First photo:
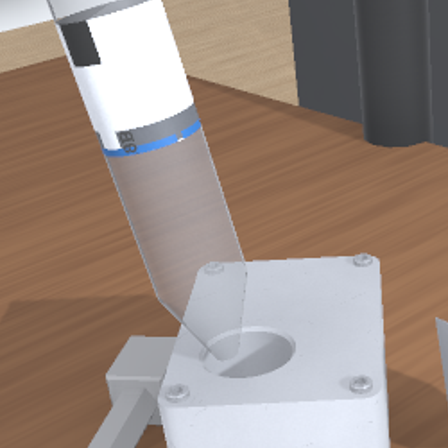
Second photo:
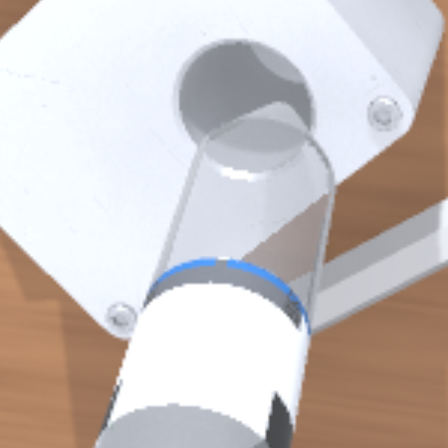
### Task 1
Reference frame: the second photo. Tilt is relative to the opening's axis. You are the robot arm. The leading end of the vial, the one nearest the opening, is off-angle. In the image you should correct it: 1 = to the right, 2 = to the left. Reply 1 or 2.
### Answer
1
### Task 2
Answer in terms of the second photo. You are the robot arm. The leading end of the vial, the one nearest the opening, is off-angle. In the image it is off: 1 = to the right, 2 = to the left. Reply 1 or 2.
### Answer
2
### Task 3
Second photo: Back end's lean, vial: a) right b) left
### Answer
a
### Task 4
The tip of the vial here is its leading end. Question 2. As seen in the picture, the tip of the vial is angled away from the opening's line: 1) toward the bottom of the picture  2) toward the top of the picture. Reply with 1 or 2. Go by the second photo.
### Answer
2
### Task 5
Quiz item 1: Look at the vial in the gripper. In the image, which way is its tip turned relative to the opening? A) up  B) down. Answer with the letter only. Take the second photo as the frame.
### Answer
A
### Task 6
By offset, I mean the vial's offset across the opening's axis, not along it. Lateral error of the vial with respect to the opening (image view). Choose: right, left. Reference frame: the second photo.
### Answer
Right
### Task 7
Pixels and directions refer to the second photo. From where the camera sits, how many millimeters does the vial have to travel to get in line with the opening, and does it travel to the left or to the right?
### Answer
7.7 mm, to the left
